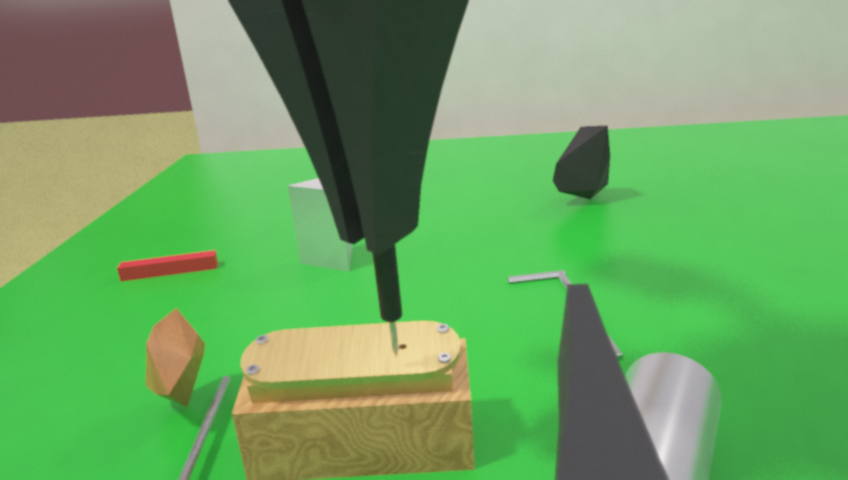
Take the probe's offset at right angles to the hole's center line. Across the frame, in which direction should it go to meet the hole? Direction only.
right
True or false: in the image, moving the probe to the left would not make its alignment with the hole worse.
False
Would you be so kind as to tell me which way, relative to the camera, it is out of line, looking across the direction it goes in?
Toward the camera
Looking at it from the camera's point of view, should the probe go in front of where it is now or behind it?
behind
